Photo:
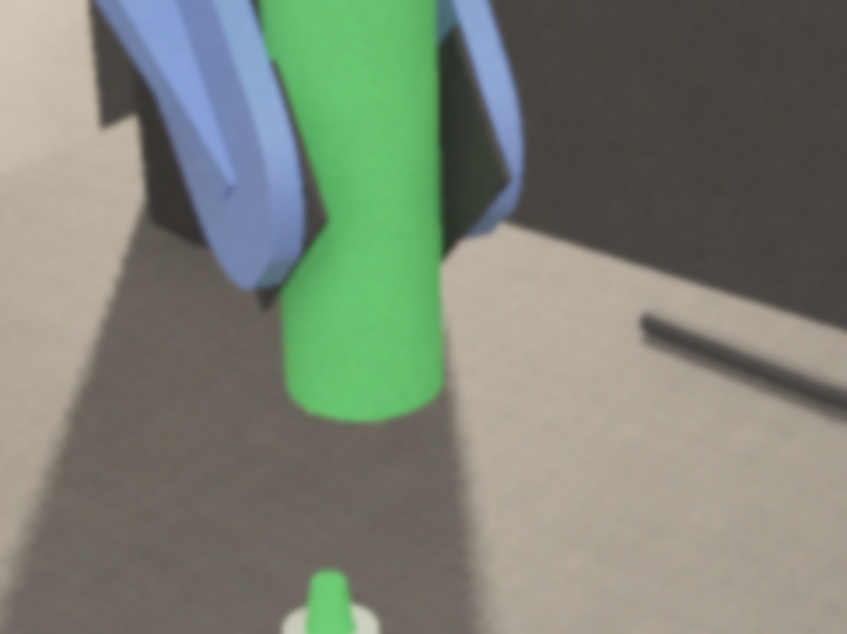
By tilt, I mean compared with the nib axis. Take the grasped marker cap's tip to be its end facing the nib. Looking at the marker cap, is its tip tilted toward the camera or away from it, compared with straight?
away

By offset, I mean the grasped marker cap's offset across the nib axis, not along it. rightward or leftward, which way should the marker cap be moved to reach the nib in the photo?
leftward

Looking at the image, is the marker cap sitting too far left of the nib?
No

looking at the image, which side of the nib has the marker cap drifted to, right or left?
right
